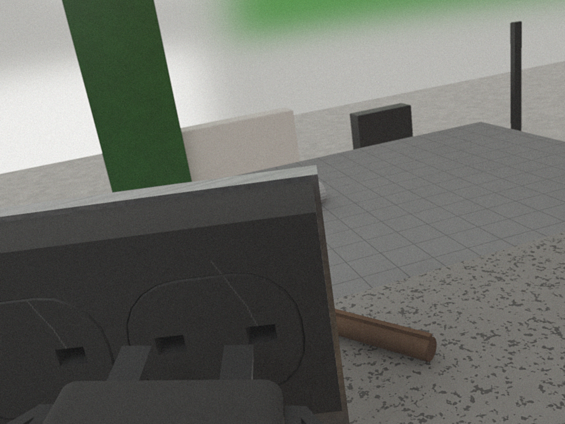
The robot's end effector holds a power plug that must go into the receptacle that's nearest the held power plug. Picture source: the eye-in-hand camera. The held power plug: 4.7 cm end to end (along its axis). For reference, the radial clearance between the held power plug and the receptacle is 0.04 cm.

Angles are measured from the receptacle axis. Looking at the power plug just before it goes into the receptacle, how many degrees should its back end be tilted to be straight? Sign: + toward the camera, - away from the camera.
-2°

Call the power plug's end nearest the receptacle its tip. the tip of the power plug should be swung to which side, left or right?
right

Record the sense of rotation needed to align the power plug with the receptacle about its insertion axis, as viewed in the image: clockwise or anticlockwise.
anticlockwise

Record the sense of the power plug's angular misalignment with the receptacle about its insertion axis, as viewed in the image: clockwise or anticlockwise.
clockwise

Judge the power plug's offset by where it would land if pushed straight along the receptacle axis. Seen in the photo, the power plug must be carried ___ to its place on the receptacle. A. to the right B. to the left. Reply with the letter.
A

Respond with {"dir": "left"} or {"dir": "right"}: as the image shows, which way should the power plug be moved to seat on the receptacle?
{"dir": "right"}

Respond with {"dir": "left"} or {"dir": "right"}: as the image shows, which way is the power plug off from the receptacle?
{"dir": "left"}

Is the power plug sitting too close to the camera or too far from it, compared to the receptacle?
Too close

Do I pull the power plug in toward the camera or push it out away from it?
Push it out away from the camera, 2.0 mm.

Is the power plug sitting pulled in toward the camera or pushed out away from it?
Pulled in toward the camera, 2.0 mm.
